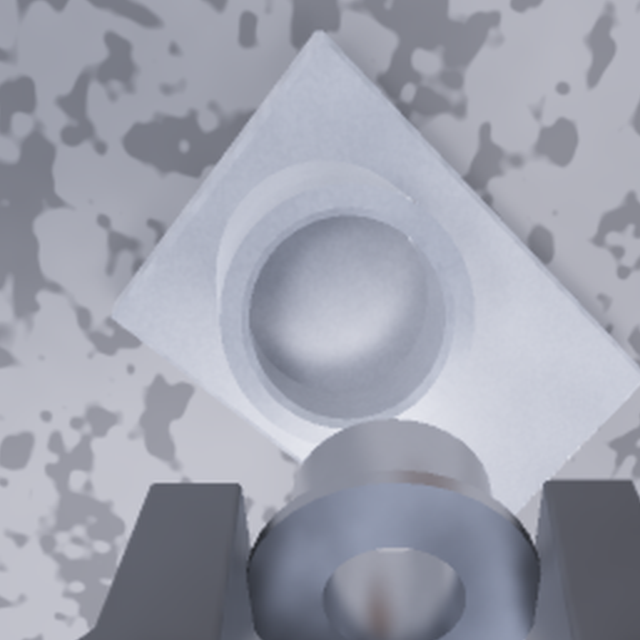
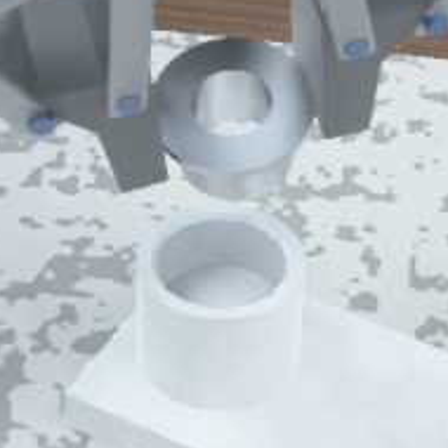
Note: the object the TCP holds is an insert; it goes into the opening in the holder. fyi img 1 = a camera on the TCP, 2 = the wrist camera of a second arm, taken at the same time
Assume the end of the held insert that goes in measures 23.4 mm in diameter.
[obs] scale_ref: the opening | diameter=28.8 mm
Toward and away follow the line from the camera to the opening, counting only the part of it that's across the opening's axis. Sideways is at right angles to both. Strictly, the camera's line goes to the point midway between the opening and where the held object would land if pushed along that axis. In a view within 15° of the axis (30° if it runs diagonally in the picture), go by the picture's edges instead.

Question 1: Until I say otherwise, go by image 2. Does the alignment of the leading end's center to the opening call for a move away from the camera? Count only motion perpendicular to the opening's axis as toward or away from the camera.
yes
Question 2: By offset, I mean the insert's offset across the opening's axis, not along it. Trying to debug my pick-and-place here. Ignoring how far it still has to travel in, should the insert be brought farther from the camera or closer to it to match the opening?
Farther
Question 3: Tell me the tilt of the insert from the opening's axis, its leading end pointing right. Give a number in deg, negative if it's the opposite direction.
+4
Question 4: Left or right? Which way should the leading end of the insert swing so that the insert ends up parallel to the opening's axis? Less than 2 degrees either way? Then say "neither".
left
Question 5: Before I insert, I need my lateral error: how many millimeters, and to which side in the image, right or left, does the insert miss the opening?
2.3 mm, right
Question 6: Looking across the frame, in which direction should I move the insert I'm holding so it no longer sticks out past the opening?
To the left.
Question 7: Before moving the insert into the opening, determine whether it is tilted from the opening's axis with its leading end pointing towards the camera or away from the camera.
away
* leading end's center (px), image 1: (392, 503)
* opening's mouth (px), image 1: (350, 324)
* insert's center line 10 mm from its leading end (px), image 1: (393, 560)
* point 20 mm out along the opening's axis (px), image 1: (370, 363)
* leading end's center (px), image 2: (236, 150)
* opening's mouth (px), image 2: (221, 258)
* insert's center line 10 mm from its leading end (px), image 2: (233, 122)
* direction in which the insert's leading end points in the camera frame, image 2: [0.00, 0.57, 0.82]
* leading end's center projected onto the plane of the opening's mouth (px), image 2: (230, 293)
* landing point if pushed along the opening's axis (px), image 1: (348, 399)
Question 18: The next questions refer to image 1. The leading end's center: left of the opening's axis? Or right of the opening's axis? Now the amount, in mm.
4.9 mm left
